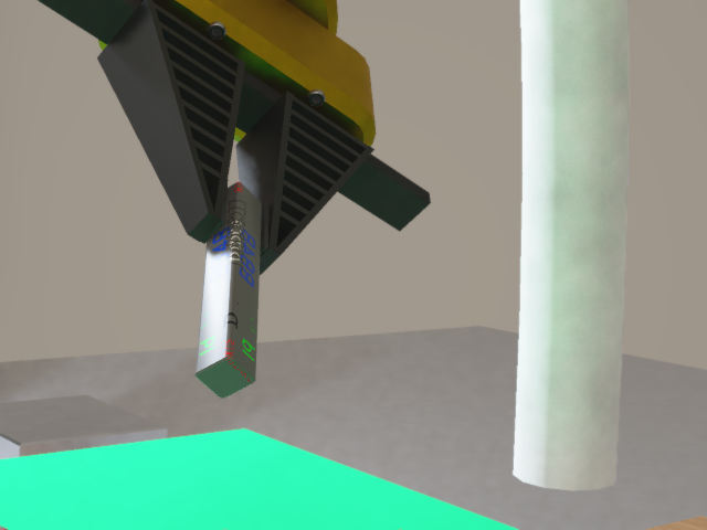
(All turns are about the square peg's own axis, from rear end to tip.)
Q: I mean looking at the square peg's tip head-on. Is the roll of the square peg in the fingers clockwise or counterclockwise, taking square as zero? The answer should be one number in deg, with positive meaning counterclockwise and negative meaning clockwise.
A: -15
